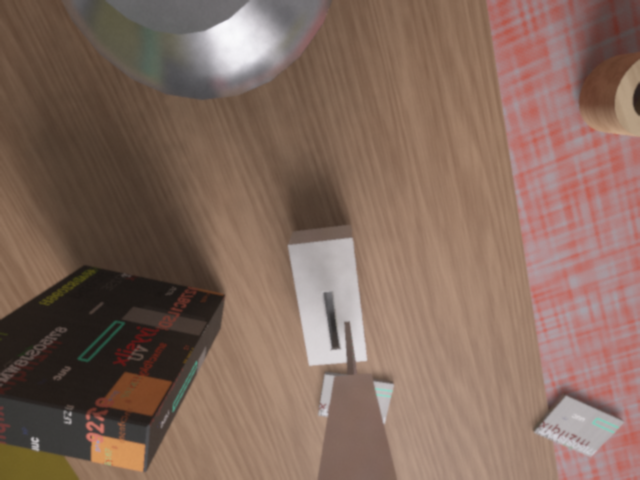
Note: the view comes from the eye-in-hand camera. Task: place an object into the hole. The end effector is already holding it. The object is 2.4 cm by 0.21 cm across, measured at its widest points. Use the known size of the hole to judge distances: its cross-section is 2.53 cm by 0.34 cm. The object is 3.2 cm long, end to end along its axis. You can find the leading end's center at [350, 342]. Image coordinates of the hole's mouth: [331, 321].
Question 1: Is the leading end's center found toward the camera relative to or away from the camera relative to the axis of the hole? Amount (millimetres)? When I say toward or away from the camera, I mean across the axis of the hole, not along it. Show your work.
Leading end at [350, 342], hole at [331, 321]
Gap along the axis ≈ 8.9 mm
Pushed straight in, it lands at [349, 329]
Its miss has a component of 8.1 px away from the camera
Scale that way ≈ 2.21 px/mm
Offset = 8.1 / 2.21 = 3.7 mm
Final answer: Away, 3.7 mm
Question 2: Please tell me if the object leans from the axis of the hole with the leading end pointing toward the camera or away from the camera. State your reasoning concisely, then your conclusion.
Leading end at [350, 342]
10 mm back along its center line: [352, 365]
If it were straight, that would be at [351, 359]
The difference has a component of 6.9 px away from the camera
At about 2.38 px/mm, that's 6.9 / 2.38 = 2.9 mm
Its rear end leans asin(2.9 / 10) = 17° that way, so its leading end points toward the camera
Final answer: Toward
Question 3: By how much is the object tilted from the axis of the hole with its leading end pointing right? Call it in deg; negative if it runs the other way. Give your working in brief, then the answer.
Leading end at [350, 342]
10 mm back along its center line: [352, 365]
If it were straight, that would be at [351, 359]
The difference has a component of 1.1 px right
At about 2.85 px/mm, that's 1.1 / 2.85 = 0.4 mm
Its rear end leans asin(0.4 / 10) = 2° that way, so its leading end points left
Final answer: -2
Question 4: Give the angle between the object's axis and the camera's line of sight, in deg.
51 deg
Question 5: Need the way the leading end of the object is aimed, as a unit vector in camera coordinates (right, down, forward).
[0.01, -0.60, 0.80]
